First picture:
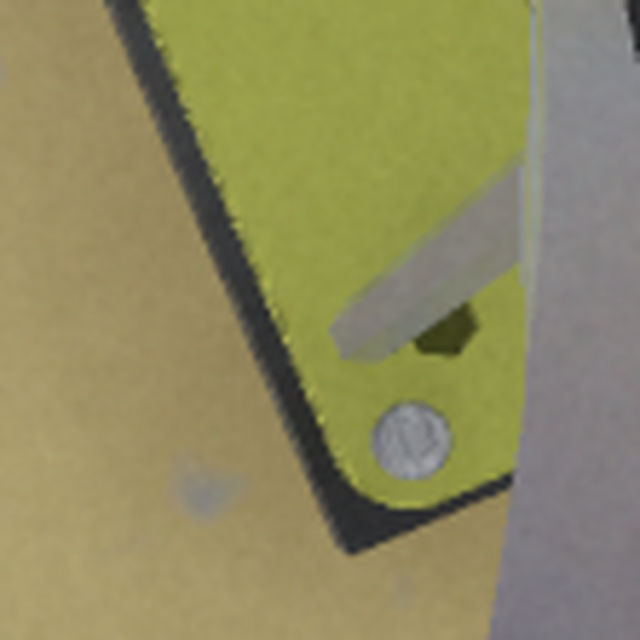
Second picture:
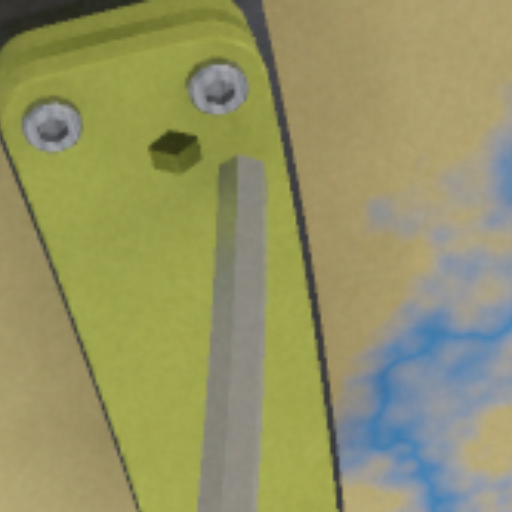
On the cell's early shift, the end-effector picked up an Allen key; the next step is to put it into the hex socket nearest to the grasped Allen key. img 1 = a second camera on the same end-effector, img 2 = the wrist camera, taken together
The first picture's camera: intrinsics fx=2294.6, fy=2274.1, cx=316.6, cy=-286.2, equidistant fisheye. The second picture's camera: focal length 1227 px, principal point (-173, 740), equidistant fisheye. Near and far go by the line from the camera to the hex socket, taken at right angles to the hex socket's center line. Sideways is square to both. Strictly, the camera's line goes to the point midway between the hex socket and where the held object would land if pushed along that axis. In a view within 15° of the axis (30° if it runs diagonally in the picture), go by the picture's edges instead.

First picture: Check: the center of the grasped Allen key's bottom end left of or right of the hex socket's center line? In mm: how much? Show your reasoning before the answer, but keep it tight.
Tip at (361, 333), hex socket at (442, 321)
Gap along the axis ≈ 3.5 mm
Pushed straight in, it lands at (357, 334)
Its miss has a component of 84.6 px left
Scale that way ≈ 12.67 px/mm
Offset = 84.6 / 12.67 = 6.7 mm
Answer: 6.7 mm left

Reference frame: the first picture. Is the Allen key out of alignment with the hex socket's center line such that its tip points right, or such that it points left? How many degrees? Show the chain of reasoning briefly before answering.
Tip at (361, 333)
30 mm back along its center line: (470, 246)
If it were straight, that would be at (396, 317)
The difference has a component of 76.0 px right
At about 15.4 px/mm, that's 76.0 / 15.4 = 4.9 mm
Its tail end leans asin(4.9 / 30) = 9° that way, so its tip points left
Answer: 9° left

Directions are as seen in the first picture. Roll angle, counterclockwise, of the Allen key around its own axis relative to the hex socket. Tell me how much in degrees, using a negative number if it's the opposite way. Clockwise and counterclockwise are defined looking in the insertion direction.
1

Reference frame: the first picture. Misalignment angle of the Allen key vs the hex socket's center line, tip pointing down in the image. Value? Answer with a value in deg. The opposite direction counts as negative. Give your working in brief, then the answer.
Tip at (361, 333)
30 mm back along its center line: (470, 246)
If it were straight, that would be at (396, 317)
The difference has a component of 71.4 px up in the image
At about 15.18 px/mm, that's 71.4 / 15.18 = 4.7 mm
Its tail end leans asin(4.7 / 30) = 9° that way, so its tip points down in the image
Answer: 9

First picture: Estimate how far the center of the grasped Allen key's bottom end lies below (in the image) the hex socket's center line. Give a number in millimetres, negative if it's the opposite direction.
1.0

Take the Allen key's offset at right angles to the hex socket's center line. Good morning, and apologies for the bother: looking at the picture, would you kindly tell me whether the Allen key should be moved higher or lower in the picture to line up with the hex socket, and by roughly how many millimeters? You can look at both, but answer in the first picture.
Higher, by 1.0 mm

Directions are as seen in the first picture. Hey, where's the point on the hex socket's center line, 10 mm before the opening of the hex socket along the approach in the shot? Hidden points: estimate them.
(457, 316)

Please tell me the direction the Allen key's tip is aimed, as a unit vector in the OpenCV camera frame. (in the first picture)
[-0.22, 0.44, 0.87]

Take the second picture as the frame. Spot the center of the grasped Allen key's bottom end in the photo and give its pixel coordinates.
(243, 170)

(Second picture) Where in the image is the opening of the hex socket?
(175, 152)

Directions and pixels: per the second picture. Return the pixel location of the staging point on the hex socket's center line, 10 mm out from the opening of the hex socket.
(189, 208)

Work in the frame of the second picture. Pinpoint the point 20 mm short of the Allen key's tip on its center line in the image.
(239, 311)

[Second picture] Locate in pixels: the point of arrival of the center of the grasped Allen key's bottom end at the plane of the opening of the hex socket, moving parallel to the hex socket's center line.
(237, 152)

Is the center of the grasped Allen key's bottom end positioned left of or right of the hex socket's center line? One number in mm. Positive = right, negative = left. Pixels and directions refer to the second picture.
6.5

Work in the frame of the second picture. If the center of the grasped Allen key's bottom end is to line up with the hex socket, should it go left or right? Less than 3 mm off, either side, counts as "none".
left
